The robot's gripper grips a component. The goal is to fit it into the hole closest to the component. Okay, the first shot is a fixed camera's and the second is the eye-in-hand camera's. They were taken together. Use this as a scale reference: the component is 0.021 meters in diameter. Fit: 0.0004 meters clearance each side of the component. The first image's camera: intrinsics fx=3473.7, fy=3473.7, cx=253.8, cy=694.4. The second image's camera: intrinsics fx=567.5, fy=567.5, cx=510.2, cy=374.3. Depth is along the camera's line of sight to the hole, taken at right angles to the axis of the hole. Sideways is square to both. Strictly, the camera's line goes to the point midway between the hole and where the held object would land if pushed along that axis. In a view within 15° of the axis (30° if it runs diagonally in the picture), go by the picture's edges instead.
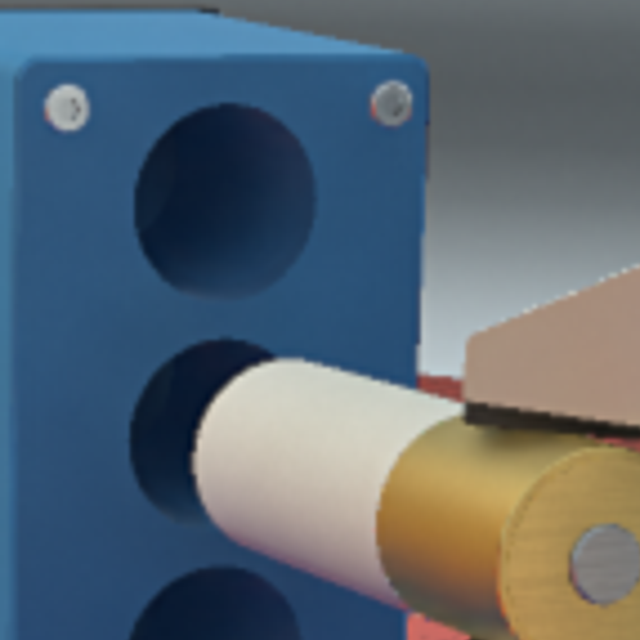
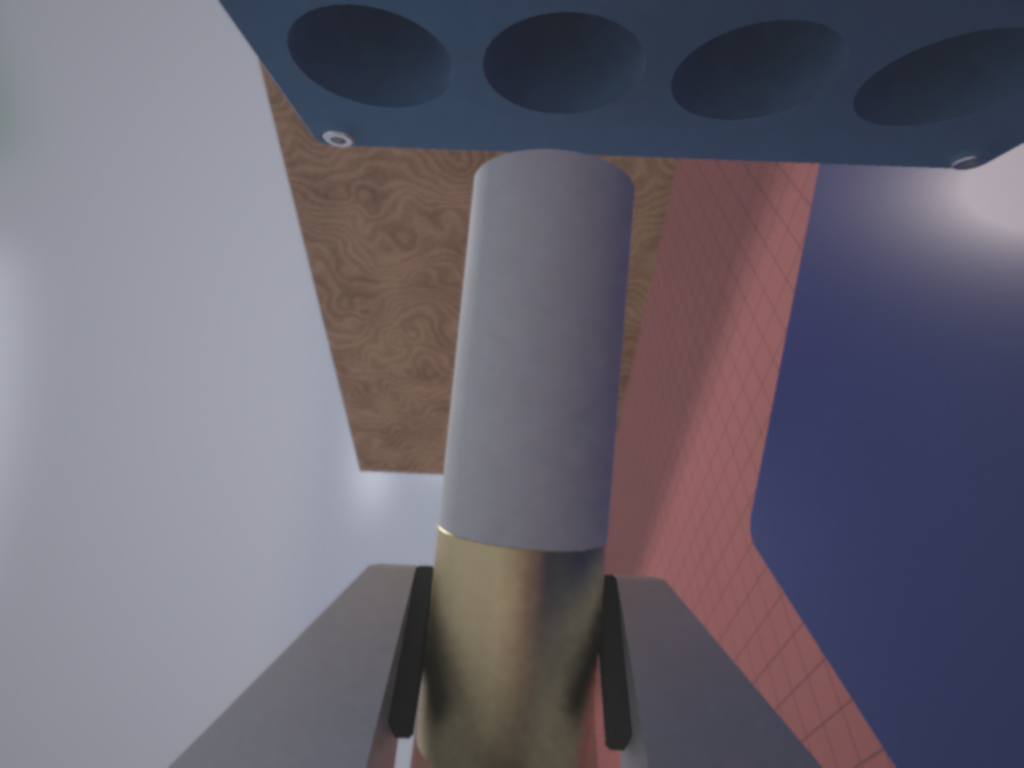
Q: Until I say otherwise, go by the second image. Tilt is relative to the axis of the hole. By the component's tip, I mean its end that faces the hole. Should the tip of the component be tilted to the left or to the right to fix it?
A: The tip should be tilted to the left.
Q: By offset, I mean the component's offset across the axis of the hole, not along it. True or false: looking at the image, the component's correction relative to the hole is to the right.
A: True
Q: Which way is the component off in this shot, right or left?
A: It's off to the left.
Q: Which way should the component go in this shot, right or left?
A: It should go right.
